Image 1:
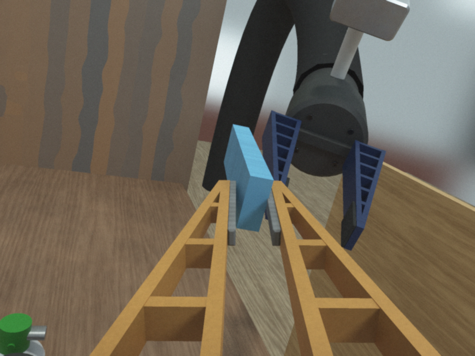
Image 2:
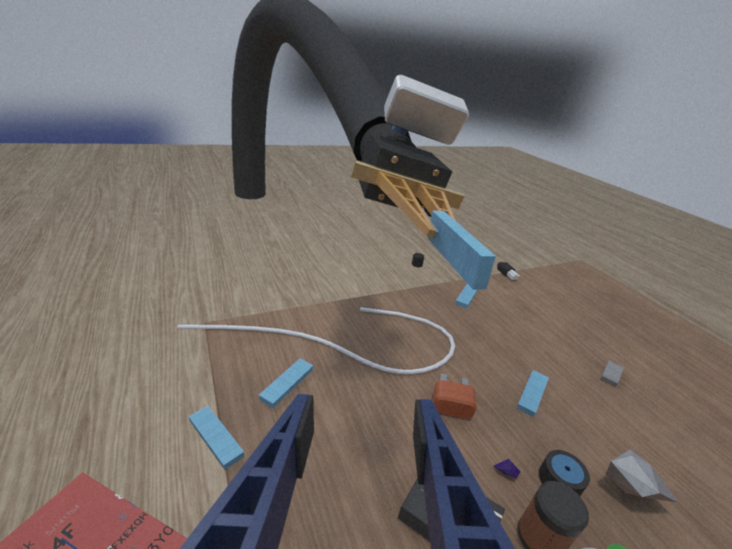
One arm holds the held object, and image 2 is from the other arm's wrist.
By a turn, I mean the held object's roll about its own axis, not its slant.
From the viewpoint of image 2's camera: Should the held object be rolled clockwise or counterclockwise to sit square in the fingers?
Clockwise

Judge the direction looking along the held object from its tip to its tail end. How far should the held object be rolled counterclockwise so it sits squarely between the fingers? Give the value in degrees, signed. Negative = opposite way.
-13

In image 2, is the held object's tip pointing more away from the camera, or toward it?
Toward

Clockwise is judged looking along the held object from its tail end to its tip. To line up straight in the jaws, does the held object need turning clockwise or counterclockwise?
Counterclockwise
